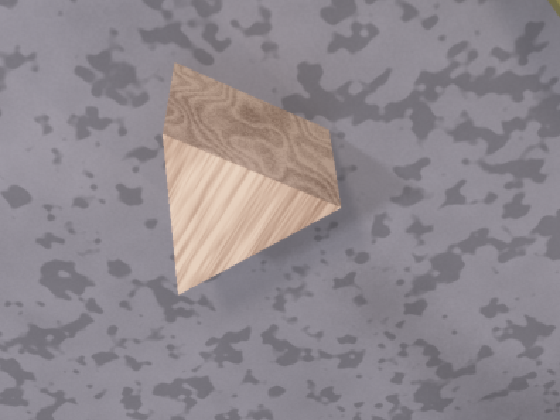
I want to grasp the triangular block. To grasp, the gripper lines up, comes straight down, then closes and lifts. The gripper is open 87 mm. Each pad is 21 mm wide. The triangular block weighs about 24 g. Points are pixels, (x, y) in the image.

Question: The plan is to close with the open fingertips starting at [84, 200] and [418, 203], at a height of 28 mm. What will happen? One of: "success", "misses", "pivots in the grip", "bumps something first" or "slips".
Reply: success
